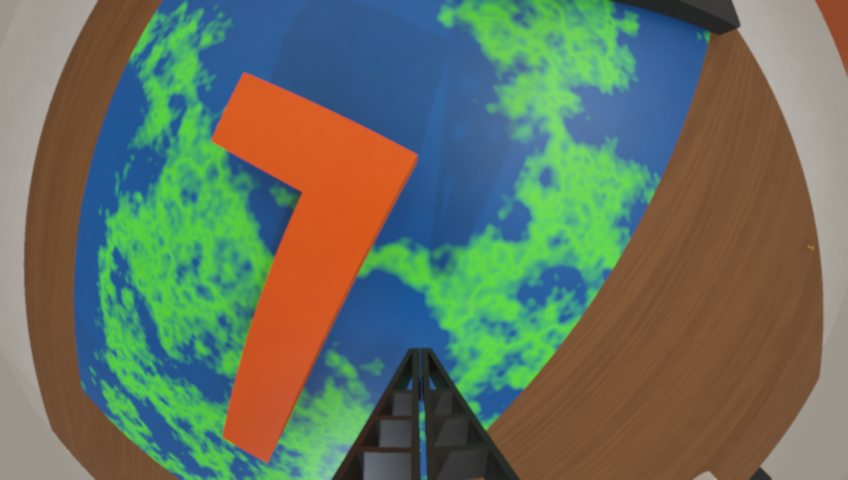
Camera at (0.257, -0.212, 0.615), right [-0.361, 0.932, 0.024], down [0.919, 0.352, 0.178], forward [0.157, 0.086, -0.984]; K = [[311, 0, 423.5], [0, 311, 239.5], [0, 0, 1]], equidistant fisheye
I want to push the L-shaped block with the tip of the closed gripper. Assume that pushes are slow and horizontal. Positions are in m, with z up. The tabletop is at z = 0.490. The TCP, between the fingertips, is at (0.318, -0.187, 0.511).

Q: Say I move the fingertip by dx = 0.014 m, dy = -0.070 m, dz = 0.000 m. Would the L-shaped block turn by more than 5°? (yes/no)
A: yes
